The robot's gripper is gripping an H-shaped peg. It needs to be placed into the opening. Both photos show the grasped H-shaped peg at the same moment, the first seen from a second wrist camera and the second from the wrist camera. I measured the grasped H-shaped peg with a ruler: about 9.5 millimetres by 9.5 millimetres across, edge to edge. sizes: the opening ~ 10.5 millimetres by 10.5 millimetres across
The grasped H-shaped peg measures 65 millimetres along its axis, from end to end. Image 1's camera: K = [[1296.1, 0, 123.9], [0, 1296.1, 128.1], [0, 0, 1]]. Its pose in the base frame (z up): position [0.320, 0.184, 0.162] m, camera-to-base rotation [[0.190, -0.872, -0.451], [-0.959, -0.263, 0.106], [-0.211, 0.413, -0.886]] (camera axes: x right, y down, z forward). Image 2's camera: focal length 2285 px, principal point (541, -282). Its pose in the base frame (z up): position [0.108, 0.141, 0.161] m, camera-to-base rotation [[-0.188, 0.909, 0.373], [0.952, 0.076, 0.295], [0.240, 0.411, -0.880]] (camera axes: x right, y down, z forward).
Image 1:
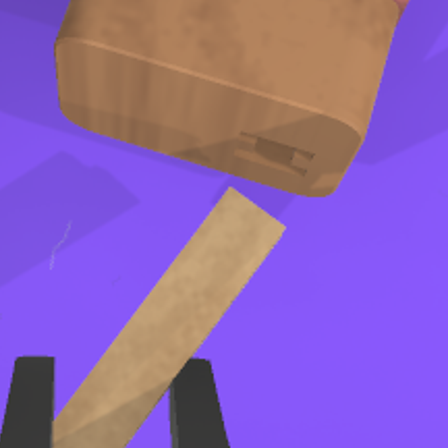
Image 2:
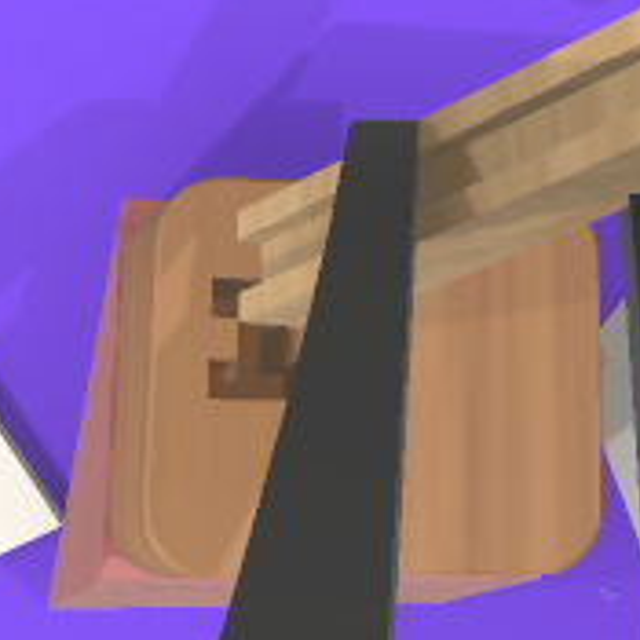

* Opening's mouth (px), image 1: (272, 154)
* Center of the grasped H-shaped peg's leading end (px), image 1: (256, 211)
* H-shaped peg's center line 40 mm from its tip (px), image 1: (84, 441)
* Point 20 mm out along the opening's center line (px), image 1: (233, 288)
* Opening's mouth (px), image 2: (267, 339)
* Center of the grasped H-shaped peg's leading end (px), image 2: (284, 271)
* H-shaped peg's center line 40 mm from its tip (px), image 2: (570, 140)
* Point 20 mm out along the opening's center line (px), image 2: (321, 317)
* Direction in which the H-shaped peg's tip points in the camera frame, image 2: [-0.62, 0.41, 0.67]
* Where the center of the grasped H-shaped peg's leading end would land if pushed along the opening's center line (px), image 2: (267, 280)
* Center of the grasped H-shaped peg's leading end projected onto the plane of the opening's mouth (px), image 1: (269, 166)

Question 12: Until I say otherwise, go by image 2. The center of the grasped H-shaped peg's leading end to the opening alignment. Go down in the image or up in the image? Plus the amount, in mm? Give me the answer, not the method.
Down, 5.1 mm

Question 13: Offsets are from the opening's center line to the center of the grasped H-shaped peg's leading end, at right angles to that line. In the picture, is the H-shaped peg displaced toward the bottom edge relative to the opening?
No

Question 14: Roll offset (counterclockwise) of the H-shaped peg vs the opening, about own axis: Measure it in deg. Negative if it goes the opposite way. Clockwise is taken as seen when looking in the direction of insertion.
0

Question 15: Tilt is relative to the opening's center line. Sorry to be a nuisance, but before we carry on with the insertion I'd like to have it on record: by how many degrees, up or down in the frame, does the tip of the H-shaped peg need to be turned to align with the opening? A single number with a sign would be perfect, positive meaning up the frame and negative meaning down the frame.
+9°

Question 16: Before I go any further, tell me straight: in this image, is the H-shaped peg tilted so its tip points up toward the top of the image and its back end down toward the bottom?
No

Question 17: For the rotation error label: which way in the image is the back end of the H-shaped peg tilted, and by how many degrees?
Right, 20°

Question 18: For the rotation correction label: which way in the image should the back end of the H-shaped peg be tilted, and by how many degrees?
Left, 20°

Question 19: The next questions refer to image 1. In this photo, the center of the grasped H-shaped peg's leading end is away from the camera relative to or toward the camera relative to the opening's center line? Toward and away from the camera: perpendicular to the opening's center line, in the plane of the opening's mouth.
Away

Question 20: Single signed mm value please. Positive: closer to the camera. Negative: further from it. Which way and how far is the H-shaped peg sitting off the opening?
-5.1
